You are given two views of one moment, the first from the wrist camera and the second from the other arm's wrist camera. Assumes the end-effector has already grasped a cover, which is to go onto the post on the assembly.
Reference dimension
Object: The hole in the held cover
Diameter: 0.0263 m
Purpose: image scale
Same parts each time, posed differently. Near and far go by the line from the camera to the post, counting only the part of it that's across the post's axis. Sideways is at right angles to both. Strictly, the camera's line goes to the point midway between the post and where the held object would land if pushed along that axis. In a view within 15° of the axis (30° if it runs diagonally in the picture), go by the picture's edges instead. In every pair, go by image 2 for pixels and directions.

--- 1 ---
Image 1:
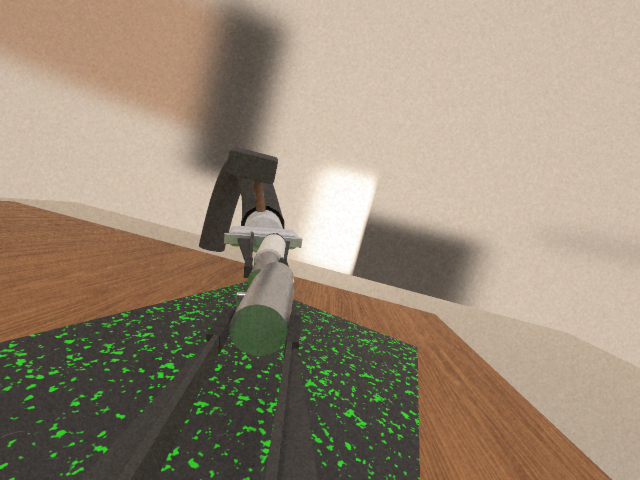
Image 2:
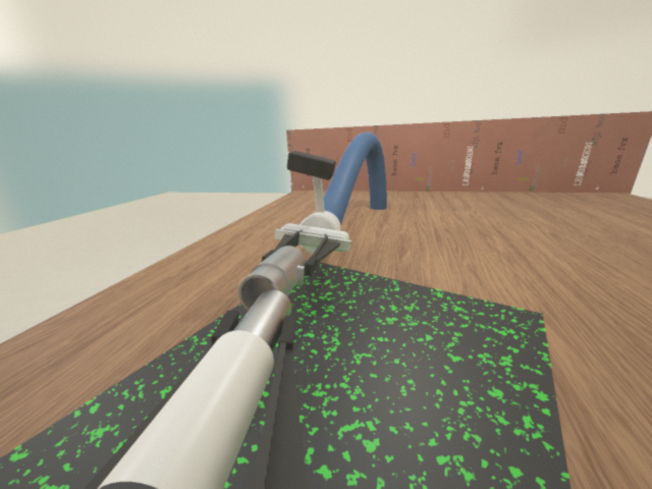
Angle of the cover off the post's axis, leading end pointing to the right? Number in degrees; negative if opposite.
-3.6

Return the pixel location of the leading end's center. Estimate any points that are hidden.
(258, 295)

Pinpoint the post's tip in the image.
(274, 306)

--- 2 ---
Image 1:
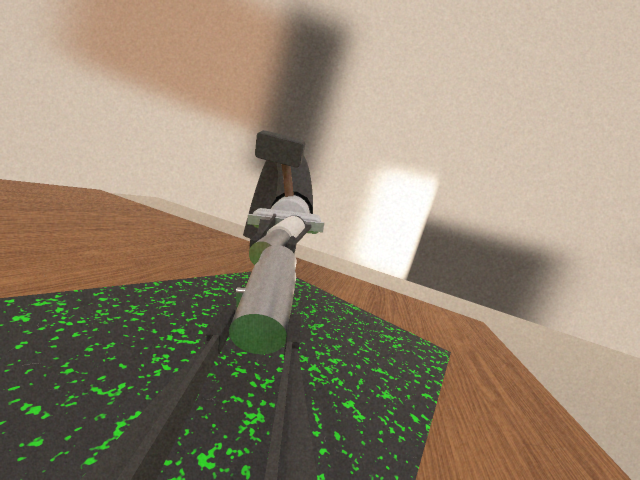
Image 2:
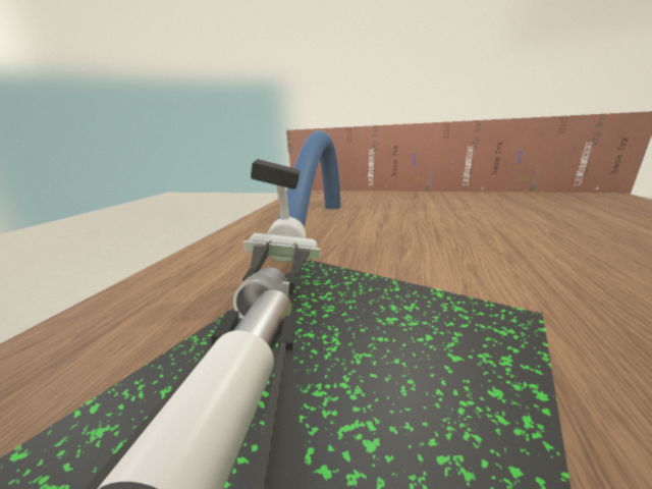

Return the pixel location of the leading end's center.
(254, 301)

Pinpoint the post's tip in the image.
(274, 306)

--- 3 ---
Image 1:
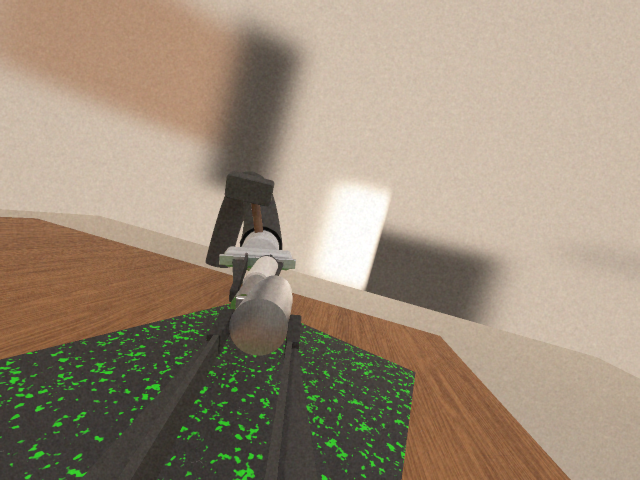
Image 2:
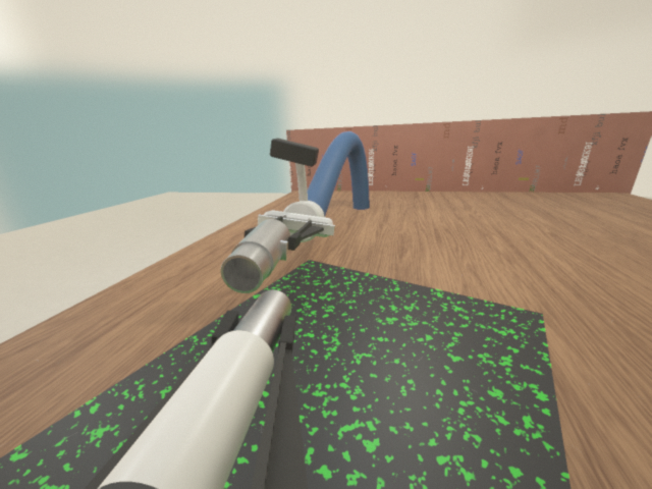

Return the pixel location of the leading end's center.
(241, 274)

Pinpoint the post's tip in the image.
(274, 306)

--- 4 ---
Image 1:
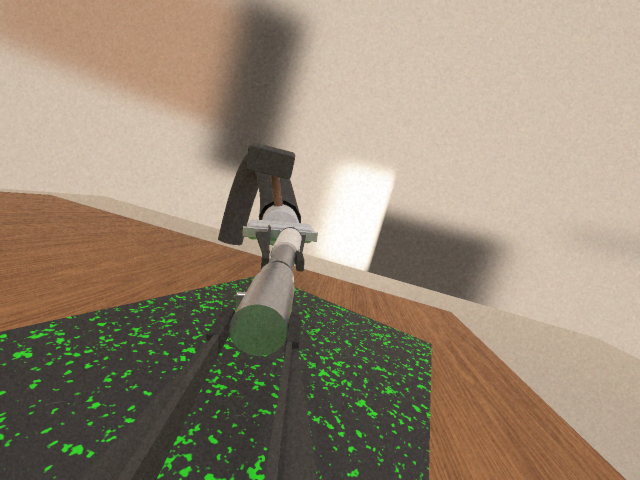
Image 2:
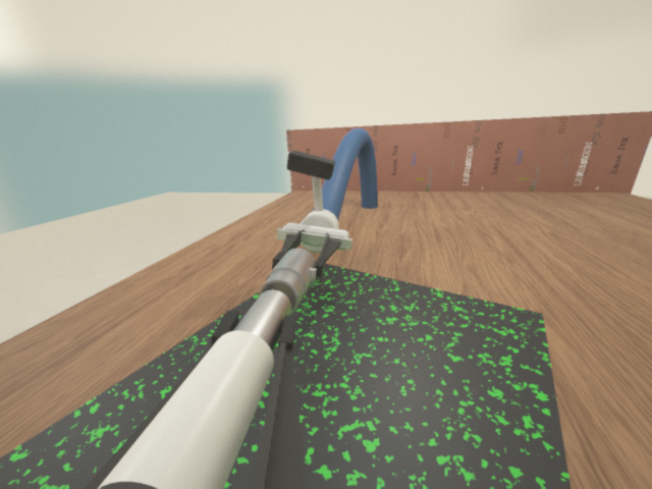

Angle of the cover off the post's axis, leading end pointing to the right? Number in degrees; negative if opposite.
0.0

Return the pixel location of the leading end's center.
(278, 298)

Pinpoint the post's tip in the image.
(274, 306)

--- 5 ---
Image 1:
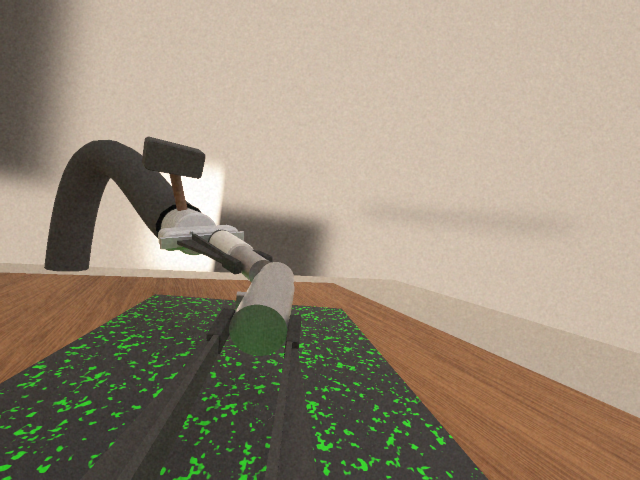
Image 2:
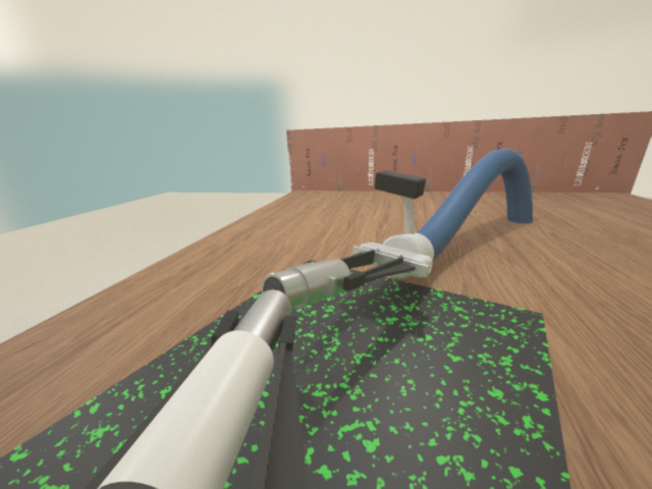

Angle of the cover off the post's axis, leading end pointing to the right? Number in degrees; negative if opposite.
-31.6

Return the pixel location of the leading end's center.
(273, 293)

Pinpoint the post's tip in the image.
(274, 306)

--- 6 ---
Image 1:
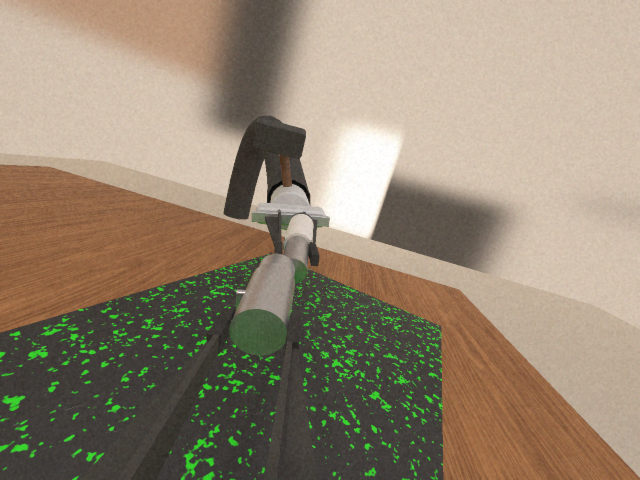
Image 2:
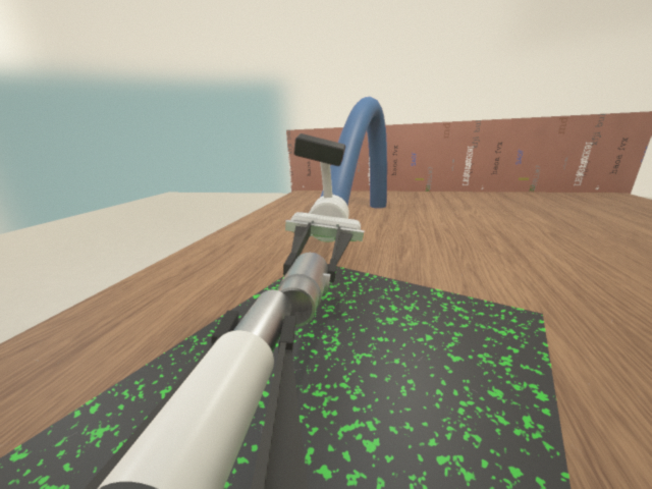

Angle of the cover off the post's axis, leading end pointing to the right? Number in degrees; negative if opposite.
0.0

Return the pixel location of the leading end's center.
(293, 307)

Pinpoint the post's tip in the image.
(274, 306)
